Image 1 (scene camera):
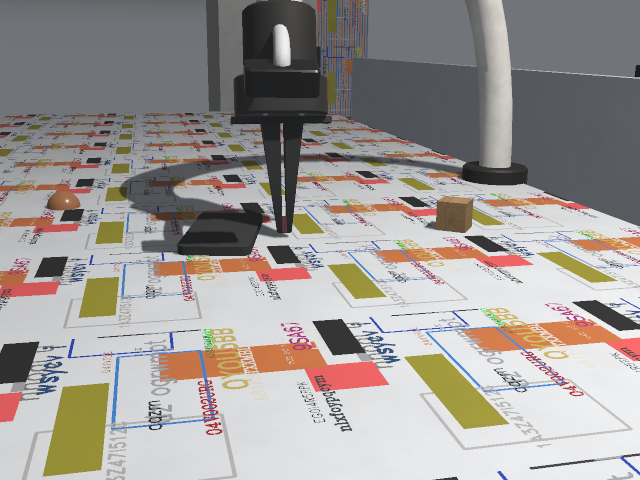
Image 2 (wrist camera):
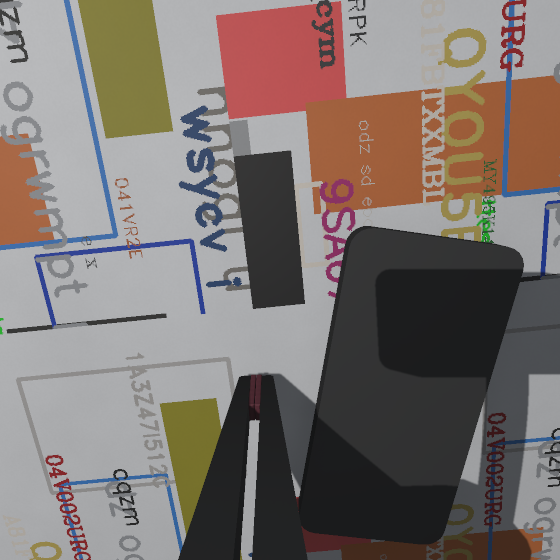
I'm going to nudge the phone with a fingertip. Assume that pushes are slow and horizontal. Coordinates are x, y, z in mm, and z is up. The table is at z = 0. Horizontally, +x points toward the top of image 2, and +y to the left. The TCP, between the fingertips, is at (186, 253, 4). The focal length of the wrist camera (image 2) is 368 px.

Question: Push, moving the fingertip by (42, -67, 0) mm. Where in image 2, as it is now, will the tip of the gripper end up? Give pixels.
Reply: (428, 281)

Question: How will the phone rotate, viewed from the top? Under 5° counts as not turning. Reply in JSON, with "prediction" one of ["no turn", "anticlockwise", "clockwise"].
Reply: {"prediction": "clockwise"}

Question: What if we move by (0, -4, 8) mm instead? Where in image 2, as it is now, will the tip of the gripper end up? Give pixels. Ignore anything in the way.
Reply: (266, 393)
